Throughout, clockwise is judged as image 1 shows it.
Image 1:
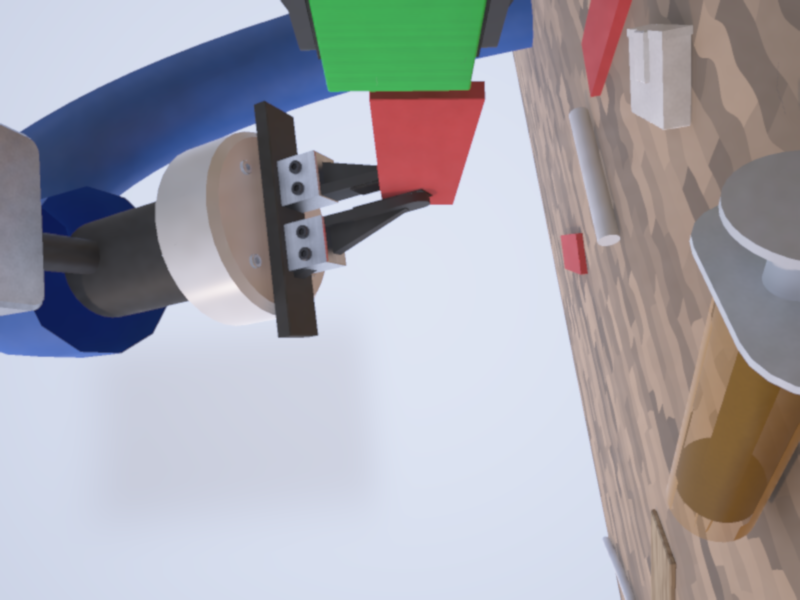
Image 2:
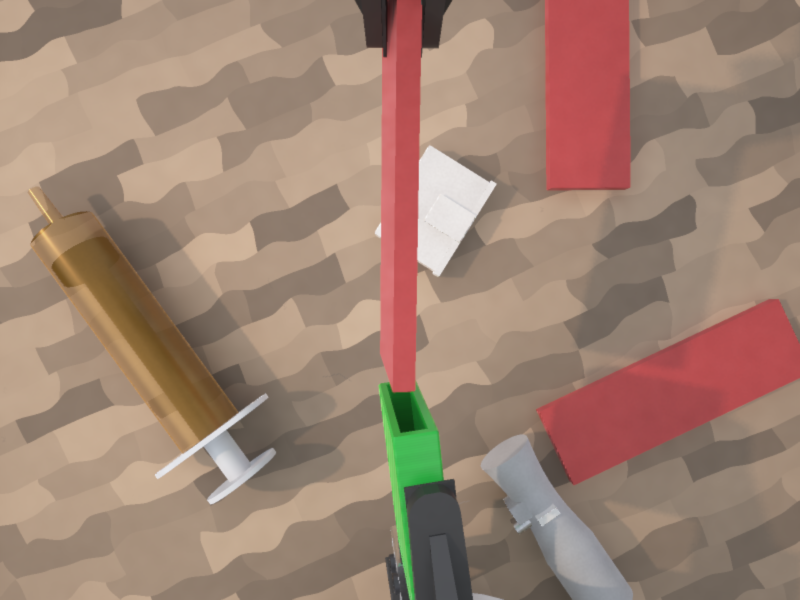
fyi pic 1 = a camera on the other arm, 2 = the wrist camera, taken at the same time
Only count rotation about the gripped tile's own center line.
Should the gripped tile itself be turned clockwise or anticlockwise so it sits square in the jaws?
anticlockwise
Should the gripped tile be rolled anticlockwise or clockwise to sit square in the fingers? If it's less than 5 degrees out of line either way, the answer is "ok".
anticlockwise
